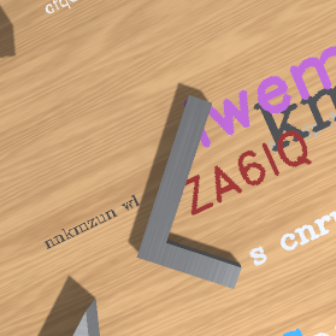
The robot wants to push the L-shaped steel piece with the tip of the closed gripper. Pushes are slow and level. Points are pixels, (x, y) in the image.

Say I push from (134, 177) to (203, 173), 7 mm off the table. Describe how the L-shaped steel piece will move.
It slides, and turns clockwise by about 30° (seen from above).
